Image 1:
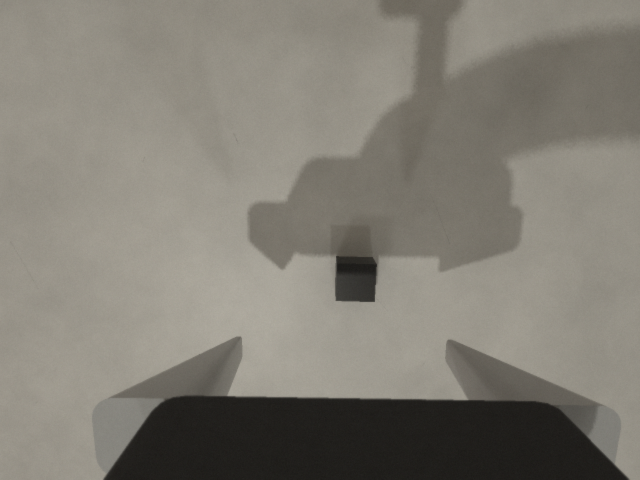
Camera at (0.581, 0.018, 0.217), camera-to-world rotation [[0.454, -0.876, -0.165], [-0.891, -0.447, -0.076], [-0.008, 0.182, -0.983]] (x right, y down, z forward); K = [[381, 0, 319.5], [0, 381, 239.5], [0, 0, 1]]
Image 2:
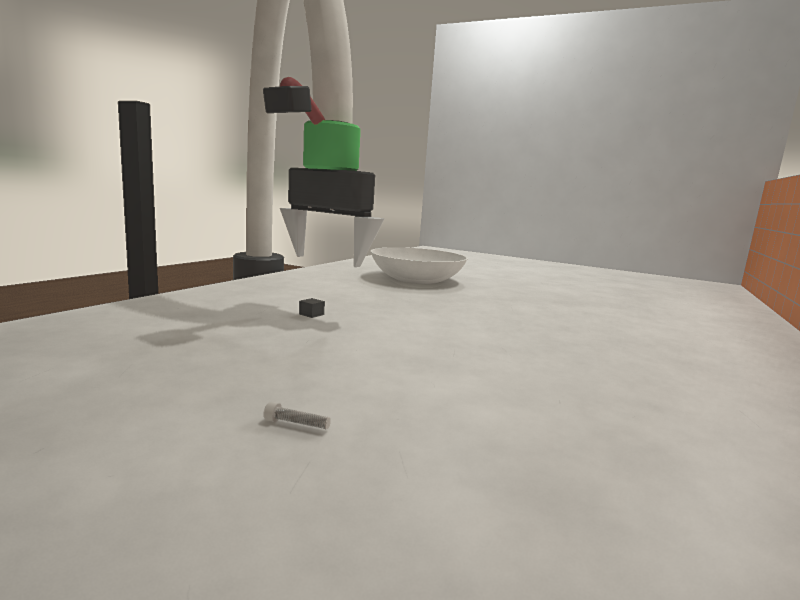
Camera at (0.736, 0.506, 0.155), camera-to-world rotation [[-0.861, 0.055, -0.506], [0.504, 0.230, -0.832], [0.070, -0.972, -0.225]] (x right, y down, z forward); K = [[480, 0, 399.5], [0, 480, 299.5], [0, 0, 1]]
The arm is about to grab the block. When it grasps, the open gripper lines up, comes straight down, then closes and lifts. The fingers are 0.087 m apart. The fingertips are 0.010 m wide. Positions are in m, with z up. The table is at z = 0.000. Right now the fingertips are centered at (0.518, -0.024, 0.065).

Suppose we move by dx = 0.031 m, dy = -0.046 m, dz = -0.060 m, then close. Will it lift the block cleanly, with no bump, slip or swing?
No.

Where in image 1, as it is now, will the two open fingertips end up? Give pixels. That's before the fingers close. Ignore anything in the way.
(358, 289) and (509, 291)

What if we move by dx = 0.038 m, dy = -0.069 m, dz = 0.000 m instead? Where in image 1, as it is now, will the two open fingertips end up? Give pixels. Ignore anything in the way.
(426, 342) and (632, 345)

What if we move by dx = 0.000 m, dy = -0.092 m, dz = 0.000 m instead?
(428, 434) and (624, 437)
